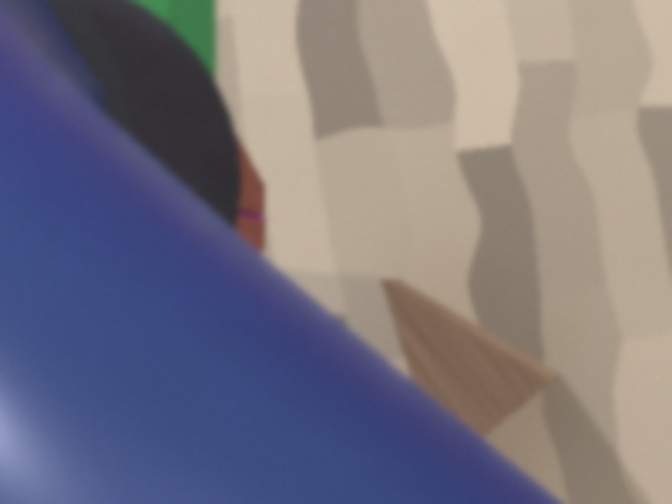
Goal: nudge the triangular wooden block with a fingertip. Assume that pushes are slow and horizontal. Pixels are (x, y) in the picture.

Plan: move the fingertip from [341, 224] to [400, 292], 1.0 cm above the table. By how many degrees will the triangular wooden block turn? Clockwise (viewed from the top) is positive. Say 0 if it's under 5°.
0
